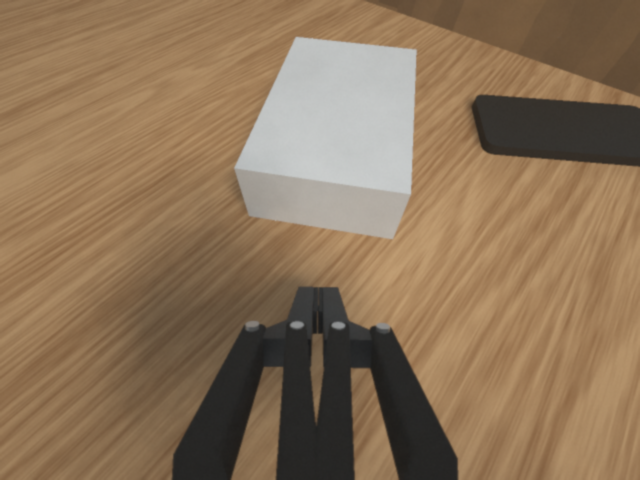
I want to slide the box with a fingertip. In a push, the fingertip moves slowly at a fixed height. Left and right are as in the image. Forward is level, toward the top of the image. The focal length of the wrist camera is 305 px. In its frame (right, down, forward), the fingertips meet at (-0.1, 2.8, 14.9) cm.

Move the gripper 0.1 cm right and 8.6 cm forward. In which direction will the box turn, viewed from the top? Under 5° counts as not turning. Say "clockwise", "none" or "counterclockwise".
none
